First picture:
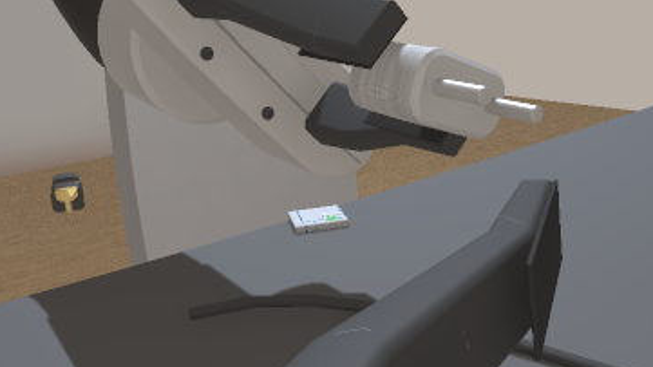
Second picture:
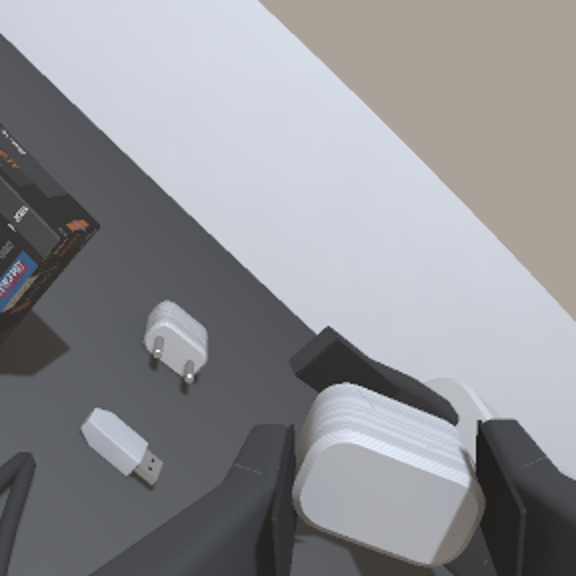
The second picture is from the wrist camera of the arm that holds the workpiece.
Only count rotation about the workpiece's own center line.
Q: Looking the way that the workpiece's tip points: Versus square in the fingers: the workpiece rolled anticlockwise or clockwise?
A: Clockwise

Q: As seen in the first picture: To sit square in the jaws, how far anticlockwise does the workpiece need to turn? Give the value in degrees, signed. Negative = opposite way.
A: -24
